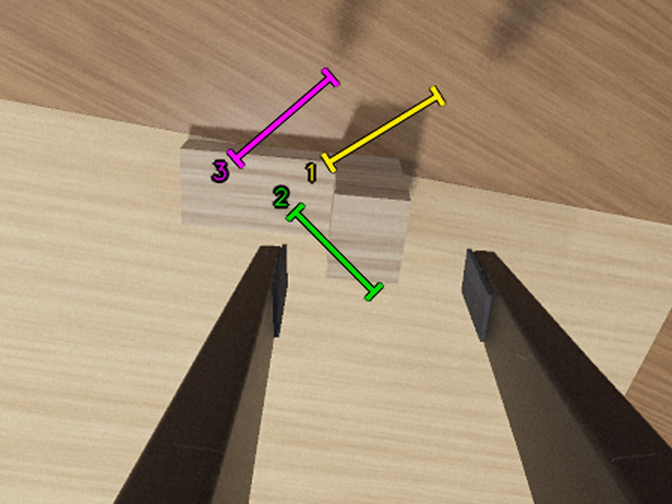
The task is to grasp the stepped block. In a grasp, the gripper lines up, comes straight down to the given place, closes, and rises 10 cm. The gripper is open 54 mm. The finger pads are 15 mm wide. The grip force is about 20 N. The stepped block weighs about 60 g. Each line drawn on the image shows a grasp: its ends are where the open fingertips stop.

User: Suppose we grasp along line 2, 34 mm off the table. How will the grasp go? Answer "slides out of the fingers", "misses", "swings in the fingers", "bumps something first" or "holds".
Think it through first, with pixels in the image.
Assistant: Open fingertips: (295, 212) and (374, 291)
Way in: clear.
The fingers overlap it by 17 mm from their tips.
They meet a corner or a slope.
That's too steep for friction to hold.
Answer: slides out of the fingers
